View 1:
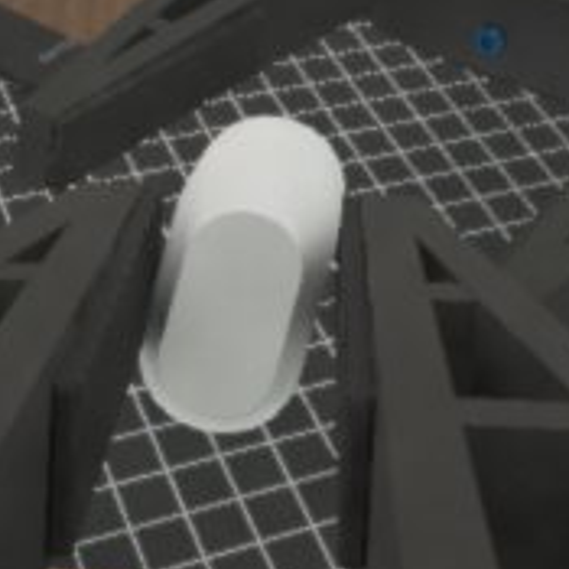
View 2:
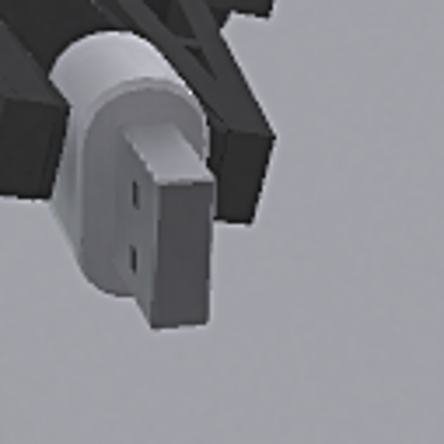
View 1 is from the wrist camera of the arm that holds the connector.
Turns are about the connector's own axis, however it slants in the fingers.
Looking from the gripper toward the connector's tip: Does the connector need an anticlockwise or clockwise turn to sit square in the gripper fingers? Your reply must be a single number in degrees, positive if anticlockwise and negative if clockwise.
13
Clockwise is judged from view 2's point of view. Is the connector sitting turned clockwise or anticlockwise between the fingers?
anticlockwise
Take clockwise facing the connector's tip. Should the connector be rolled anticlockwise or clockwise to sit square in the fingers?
clockwise
